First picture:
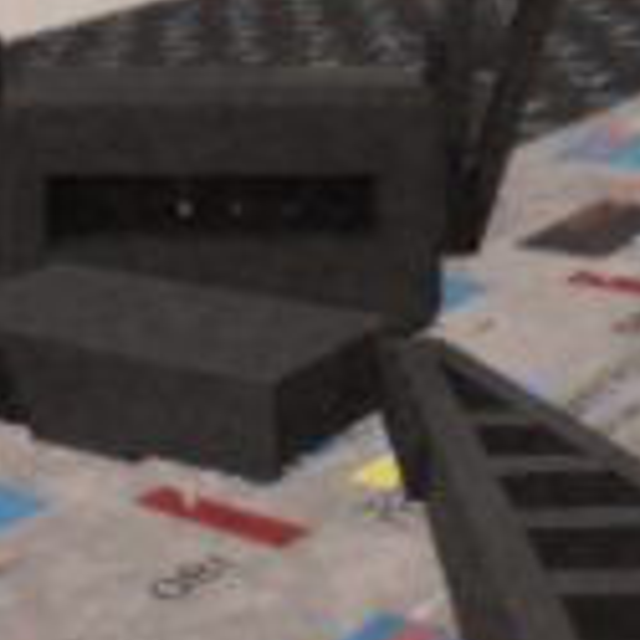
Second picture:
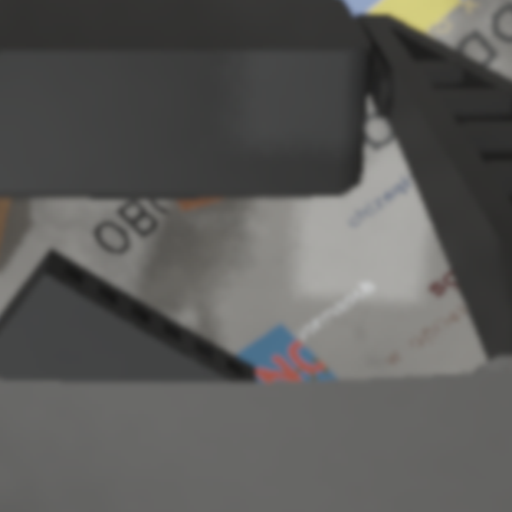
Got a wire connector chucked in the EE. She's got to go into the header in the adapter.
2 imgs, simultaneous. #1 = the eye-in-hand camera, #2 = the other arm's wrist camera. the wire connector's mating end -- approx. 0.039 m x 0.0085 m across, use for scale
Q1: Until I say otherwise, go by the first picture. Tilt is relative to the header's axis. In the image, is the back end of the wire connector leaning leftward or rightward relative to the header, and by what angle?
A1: Leftward, 35°

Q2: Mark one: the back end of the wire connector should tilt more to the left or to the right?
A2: right

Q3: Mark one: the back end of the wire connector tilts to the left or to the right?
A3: left

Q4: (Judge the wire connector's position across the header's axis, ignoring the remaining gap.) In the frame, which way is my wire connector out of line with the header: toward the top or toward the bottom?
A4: bottom

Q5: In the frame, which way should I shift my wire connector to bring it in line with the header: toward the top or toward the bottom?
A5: top
